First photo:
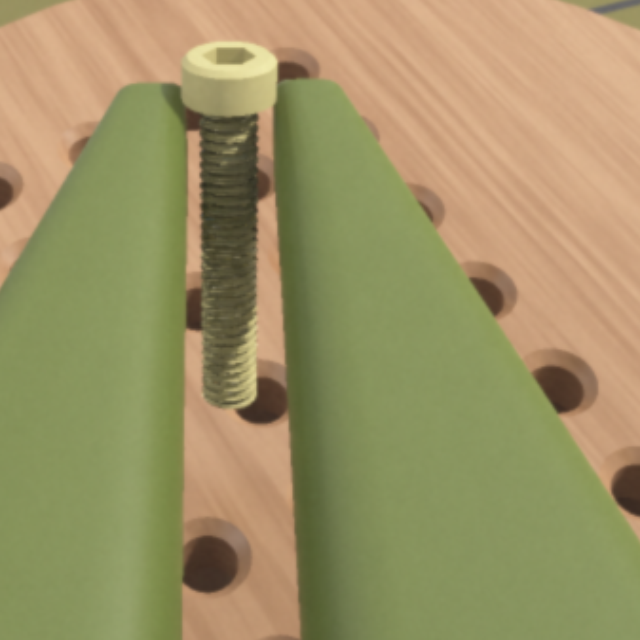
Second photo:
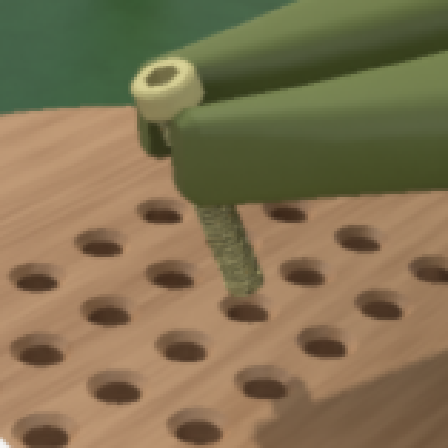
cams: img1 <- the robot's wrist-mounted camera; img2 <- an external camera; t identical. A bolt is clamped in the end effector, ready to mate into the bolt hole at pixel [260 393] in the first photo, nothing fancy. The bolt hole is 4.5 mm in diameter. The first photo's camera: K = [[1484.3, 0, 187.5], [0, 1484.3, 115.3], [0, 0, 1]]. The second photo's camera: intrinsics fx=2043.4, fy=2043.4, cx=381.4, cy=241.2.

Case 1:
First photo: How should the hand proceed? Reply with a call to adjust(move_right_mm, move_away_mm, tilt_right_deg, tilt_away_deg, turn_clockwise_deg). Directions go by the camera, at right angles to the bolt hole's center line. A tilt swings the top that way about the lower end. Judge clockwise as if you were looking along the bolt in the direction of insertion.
adjust(2.3, 5.3, -1, -22, 0)
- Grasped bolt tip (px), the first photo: (229, 395)
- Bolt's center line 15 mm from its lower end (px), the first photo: (229, 206)
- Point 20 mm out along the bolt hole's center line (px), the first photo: (261, 221)
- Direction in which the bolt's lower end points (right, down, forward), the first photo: [0.01, 0.92, 0.39]
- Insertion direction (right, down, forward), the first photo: [0.03, 0.71, 0.70]
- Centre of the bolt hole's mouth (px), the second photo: (185, 345)
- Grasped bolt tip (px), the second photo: (246, 285)
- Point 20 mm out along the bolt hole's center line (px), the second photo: (192, 169)
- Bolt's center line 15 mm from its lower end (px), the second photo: (198, 167)
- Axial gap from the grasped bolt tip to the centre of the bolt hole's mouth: 7 mm
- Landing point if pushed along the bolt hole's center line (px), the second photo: (243, 348)
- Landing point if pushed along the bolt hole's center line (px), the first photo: (230, 452)

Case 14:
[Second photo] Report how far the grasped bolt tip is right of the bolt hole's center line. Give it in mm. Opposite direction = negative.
6

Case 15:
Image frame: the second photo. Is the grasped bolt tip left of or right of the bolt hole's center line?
Right
